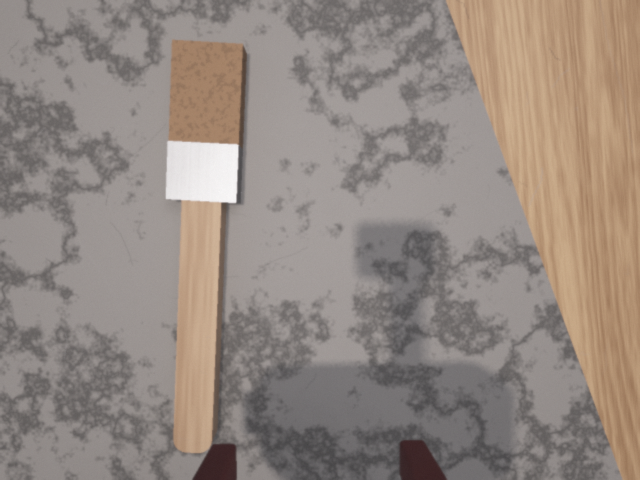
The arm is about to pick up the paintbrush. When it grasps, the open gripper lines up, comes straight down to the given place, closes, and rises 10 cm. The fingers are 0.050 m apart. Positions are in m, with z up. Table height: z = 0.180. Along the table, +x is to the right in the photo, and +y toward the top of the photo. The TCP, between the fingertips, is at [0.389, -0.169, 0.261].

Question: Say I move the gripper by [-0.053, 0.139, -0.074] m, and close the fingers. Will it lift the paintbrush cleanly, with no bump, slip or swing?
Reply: Yes.

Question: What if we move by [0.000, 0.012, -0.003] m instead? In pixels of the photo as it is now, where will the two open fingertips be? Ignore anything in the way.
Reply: [237, 420] and [398, 417]
